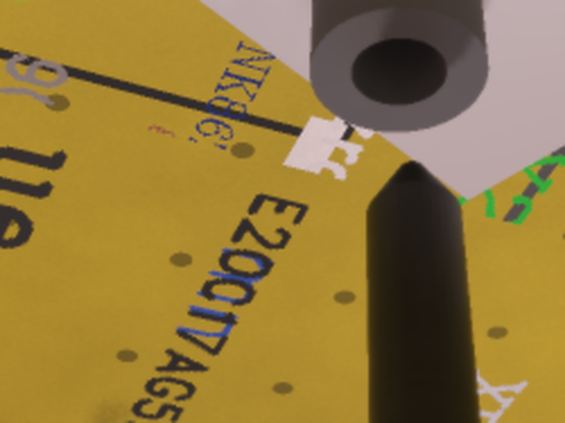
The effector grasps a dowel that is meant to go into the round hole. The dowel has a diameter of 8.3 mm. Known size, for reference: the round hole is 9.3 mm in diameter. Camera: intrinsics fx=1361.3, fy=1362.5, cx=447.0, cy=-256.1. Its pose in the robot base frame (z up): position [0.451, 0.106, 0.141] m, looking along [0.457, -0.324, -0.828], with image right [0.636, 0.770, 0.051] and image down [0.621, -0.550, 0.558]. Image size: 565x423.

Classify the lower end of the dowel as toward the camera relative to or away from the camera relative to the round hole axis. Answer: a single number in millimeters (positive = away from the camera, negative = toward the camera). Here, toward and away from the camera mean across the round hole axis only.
0.0

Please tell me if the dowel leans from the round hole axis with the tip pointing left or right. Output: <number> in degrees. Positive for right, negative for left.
-1

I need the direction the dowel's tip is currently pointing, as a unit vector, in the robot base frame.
[0.04, -0.05, -1.00]

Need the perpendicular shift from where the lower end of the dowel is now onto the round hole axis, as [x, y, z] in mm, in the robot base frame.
[-0.5, -0.7, 0.0]

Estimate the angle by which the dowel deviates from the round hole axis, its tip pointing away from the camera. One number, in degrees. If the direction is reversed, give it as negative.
3

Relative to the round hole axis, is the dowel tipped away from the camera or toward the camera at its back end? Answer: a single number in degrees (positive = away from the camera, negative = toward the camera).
-3

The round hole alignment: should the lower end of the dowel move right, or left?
left

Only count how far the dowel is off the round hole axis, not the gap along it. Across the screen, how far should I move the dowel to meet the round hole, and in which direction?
0.8 mm to the left

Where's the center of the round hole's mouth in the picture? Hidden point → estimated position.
(399, 72)

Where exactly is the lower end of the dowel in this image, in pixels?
(411, 170)

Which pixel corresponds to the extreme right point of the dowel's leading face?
(424, 169)

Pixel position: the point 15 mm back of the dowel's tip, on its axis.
(419, 316)

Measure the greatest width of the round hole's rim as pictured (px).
96 px

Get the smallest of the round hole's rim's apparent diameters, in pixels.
67 px

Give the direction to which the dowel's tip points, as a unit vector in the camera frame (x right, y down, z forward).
[-0.06, -0.51, 0.86]

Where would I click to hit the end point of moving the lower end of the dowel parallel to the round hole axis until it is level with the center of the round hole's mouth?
(408, 71)
